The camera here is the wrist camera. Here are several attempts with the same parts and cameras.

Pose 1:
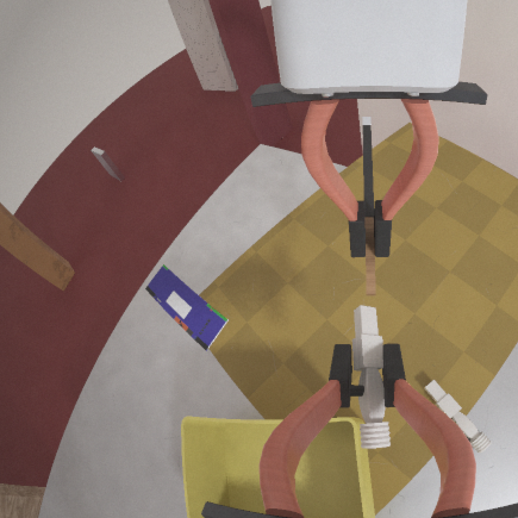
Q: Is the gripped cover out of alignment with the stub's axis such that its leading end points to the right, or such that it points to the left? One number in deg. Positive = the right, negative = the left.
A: -3.3

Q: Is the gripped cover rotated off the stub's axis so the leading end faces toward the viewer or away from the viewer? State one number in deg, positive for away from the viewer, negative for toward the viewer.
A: 8.4

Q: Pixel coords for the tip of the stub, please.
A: (371, 295)

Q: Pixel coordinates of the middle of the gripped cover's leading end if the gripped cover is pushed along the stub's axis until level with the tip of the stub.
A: (364, 292)

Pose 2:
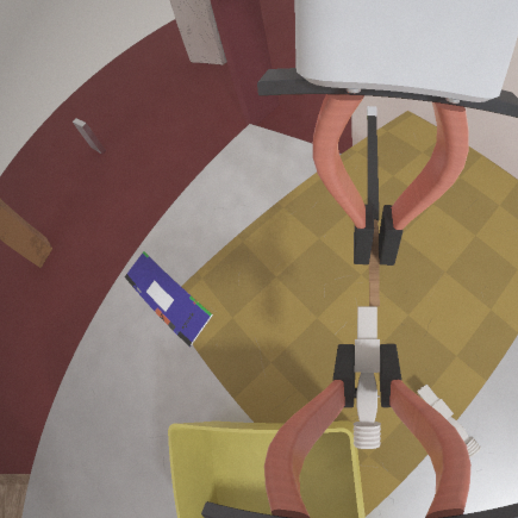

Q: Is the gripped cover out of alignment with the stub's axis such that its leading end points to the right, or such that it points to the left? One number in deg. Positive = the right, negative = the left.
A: 0.3

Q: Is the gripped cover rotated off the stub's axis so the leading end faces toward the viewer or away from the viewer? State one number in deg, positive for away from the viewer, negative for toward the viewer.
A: -3.1

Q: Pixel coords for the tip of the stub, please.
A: (374, 306)

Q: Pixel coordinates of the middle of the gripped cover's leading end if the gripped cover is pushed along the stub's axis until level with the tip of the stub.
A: (367, 304)

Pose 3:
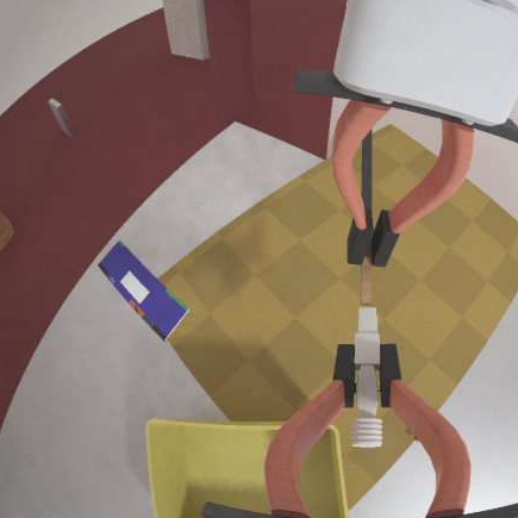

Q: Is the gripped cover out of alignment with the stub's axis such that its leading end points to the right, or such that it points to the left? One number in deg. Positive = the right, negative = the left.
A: 0.0

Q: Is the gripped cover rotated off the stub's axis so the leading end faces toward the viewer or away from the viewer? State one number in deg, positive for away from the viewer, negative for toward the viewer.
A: 18.9

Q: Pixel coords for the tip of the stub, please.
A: (365, 304)

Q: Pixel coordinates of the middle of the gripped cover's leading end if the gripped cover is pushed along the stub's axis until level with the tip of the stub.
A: (367, 304)

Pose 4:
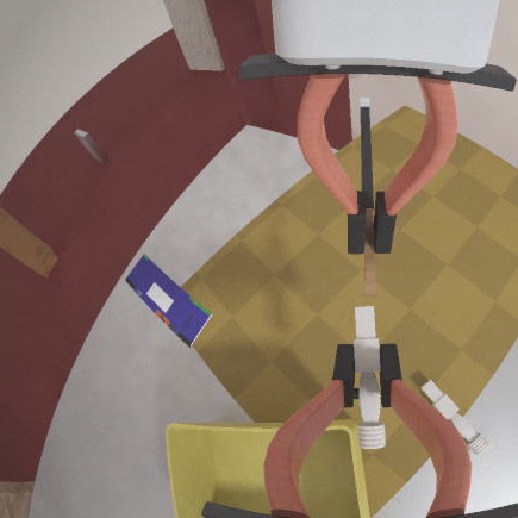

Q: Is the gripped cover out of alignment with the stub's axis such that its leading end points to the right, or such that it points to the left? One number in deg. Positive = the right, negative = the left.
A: -1.9

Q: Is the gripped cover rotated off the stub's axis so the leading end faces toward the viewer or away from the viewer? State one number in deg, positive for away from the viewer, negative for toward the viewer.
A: -2.7

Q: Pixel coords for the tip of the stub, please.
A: (370, 296)

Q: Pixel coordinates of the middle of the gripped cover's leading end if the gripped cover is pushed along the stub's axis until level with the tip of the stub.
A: (364, 298)

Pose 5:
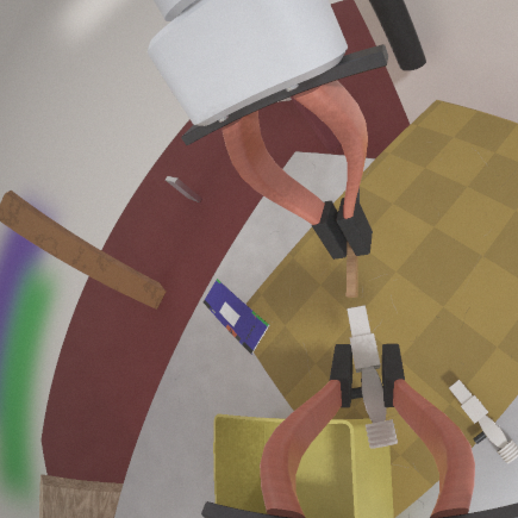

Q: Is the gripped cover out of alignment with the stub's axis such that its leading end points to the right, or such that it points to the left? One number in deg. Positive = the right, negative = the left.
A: -10.2

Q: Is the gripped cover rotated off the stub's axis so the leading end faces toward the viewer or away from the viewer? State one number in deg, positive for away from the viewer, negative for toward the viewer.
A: 10.6

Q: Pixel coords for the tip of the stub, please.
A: (351, 296)

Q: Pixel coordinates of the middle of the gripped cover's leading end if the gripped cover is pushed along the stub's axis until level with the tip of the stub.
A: (356, 297)

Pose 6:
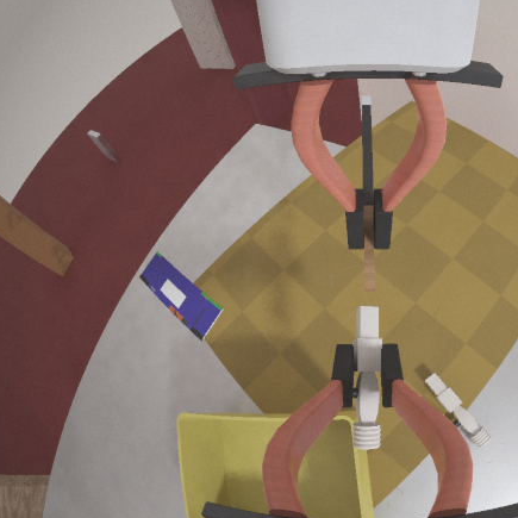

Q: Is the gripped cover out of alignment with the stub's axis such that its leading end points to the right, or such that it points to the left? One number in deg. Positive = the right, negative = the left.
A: 1.3

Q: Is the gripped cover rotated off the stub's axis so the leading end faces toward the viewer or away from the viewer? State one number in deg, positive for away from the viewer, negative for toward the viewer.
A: 0.0

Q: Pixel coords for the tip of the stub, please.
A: (369, 290)

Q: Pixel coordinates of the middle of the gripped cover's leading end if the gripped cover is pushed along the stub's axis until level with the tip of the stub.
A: (367, 290)

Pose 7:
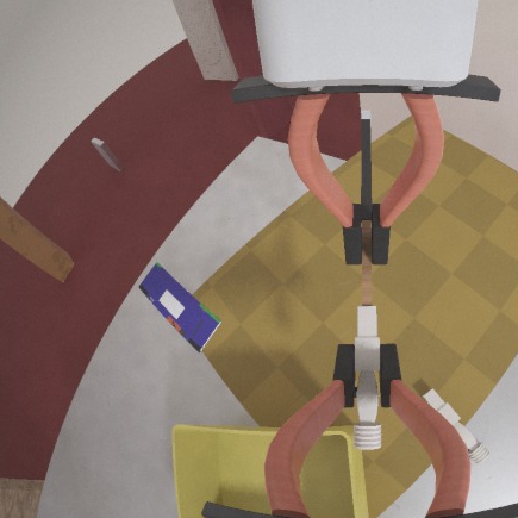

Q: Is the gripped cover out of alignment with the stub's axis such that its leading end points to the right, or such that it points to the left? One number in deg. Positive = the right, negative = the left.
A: 0.0

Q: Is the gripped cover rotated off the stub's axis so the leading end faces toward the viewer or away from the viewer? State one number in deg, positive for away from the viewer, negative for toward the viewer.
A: 0.0

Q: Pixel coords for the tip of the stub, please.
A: (366, 306)

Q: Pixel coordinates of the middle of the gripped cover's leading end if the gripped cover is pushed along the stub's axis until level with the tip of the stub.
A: (366, 306)

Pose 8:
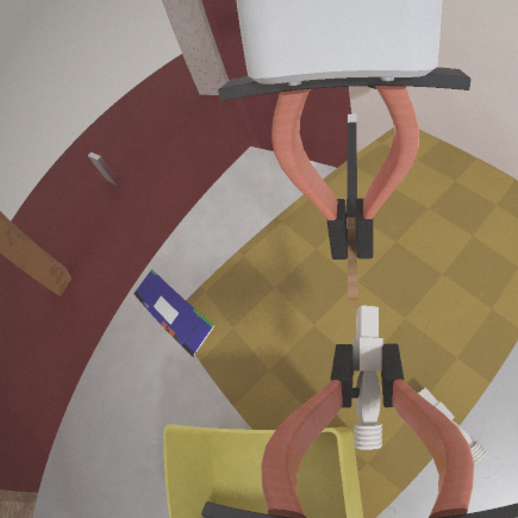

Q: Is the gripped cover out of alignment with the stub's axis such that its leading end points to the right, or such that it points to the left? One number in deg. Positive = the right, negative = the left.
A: 1.3

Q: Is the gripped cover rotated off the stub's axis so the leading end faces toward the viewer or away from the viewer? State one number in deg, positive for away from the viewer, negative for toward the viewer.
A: -2.7

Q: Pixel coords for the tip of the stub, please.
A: (353, 299)

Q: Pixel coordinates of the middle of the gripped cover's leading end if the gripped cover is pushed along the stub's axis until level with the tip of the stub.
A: (367, 298)
